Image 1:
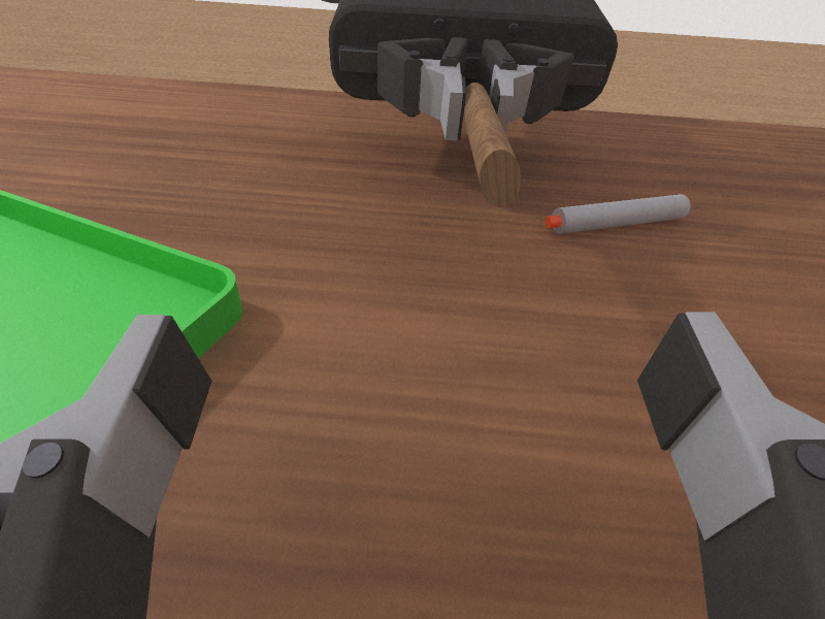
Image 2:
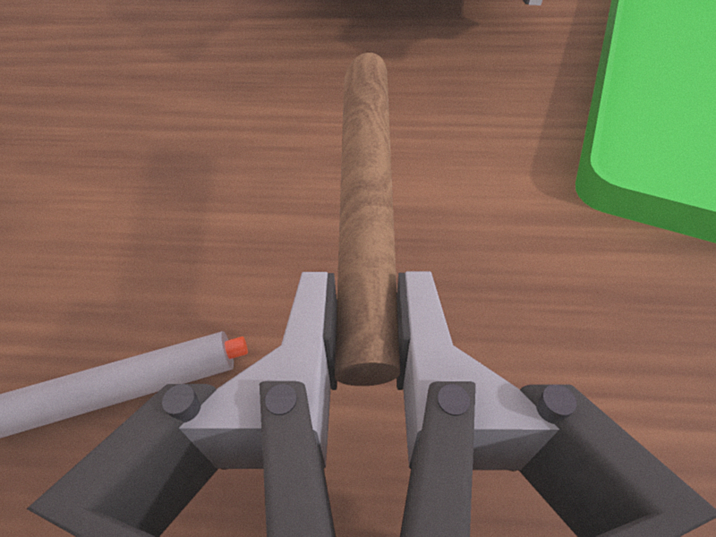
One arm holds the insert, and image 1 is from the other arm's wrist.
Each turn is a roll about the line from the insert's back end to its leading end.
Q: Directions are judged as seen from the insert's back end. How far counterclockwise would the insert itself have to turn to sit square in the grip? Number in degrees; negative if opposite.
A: 13
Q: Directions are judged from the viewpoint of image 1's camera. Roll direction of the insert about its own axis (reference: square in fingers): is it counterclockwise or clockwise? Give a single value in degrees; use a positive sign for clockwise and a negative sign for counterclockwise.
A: -13
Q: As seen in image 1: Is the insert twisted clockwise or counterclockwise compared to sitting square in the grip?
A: Counterclockwise
